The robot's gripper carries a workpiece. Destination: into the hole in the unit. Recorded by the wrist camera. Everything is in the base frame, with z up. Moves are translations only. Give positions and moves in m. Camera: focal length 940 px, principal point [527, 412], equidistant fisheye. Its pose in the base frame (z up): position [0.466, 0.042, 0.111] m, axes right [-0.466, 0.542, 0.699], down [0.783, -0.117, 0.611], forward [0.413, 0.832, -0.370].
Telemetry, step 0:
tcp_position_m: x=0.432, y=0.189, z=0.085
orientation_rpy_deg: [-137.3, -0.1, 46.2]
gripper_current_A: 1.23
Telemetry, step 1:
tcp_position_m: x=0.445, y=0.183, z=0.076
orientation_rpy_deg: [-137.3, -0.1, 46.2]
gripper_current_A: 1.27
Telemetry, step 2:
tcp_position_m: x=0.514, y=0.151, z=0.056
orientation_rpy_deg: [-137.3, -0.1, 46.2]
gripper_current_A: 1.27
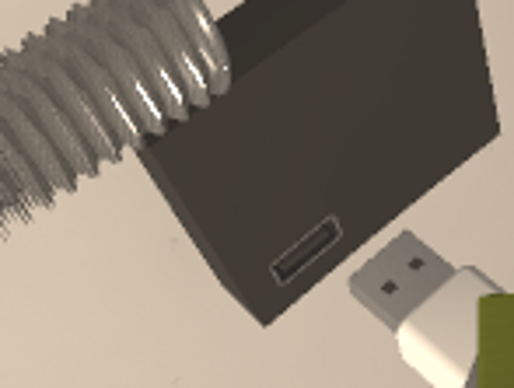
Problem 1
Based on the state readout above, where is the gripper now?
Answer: x=0.514, y=0.151, z=0.056

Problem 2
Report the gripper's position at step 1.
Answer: x=0.445, y=0.183, z=0.076

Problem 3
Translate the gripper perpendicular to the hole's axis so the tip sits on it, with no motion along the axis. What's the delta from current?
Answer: x=0.009, y=0.004, z=0.000
